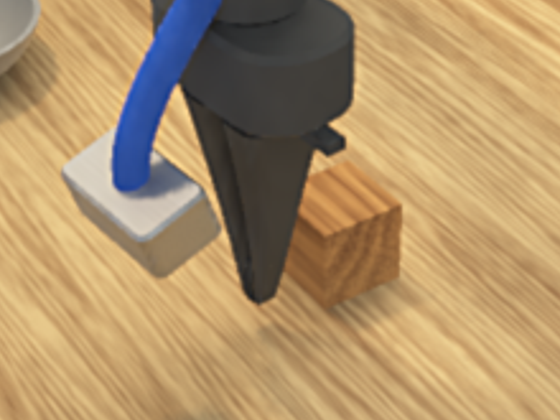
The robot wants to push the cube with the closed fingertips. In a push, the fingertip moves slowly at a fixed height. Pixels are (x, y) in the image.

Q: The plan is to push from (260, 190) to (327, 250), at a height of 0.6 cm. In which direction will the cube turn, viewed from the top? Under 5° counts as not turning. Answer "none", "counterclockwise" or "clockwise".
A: none
